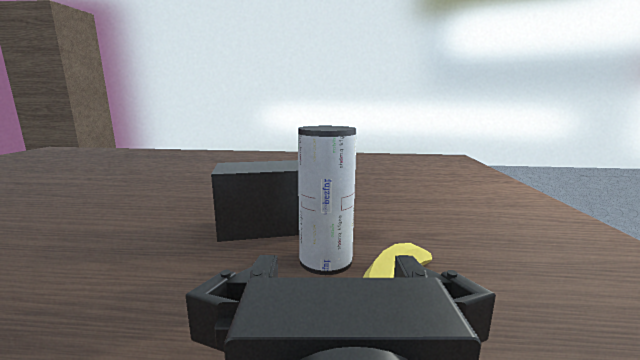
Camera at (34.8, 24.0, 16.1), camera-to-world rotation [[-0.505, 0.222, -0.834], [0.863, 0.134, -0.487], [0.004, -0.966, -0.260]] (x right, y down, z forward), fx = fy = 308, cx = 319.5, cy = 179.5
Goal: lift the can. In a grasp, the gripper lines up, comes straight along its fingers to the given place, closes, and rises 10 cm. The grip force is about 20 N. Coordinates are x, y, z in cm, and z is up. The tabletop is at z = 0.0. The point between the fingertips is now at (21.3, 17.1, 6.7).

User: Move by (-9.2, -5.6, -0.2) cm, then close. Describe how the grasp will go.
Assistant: A finger catches its edge, and pushes it aside.
